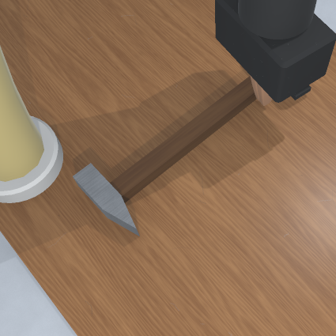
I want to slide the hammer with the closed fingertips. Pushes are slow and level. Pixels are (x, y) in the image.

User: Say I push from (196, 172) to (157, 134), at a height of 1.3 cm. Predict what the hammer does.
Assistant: It slides, and turns counterclockwise by about 25° (seen from above).
